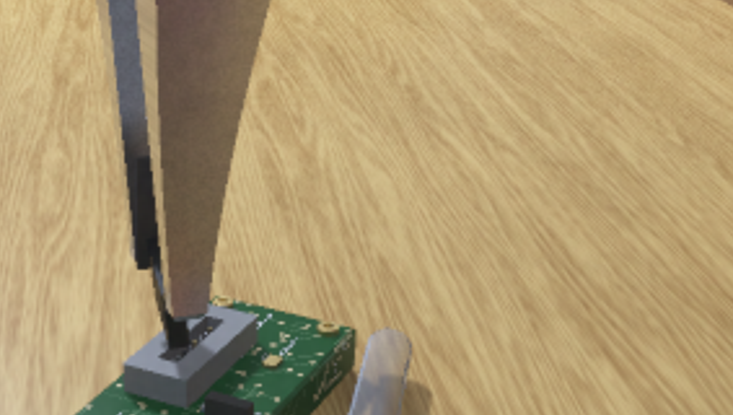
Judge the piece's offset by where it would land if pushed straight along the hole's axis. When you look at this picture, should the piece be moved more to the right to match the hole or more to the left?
right
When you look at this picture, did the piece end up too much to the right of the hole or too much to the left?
left
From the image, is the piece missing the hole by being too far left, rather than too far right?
Yes
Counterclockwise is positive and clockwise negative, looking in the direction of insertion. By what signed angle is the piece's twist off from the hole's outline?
+40°
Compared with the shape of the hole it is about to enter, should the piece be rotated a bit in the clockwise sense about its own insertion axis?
Yes
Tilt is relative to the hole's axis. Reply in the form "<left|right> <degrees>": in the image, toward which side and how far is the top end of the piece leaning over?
left 4
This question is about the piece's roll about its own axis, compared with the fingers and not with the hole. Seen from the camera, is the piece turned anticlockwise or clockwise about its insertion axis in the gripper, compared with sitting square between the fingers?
Clockwise
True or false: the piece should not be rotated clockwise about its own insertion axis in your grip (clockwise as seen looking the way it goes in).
True
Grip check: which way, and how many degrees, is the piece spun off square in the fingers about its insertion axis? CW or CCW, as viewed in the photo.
CW 8°
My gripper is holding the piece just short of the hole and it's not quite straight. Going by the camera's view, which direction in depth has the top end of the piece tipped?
Toward the camera
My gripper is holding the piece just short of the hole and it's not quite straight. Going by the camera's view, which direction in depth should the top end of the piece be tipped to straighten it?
Away from the camera
